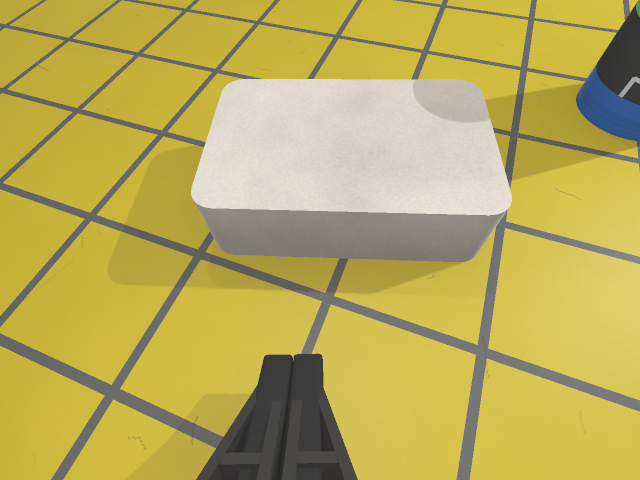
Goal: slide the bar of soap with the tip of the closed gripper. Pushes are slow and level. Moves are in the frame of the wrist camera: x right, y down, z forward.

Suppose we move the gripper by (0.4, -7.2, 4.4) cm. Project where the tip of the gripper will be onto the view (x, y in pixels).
(314, 143)

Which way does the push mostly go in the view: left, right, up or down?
up

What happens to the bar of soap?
It slides, and turns clockwise by about 25° (seen from above).
